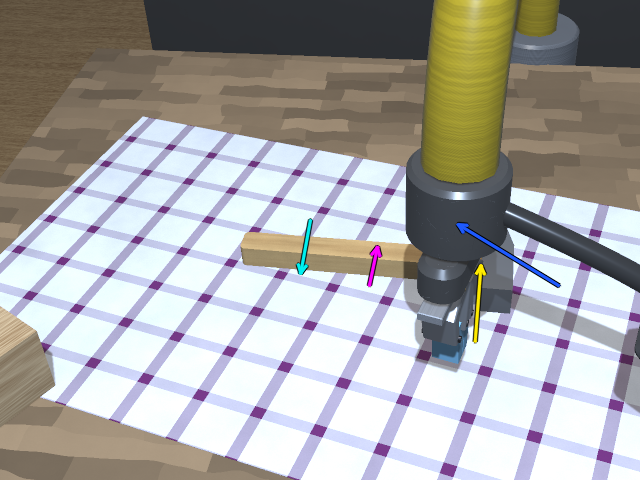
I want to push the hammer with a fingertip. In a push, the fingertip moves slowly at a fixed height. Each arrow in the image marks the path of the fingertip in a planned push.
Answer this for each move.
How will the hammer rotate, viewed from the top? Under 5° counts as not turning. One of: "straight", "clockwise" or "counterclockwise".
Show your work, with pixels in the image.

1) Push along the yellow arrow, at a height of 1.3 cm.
Center of mass: (479, 266)
Path: (475, 341) to (481, 265)
Looking along the push, its line passes 0.1 cm right of the center of mass.
That leaves almost no lever to turn it.
Answer: straight
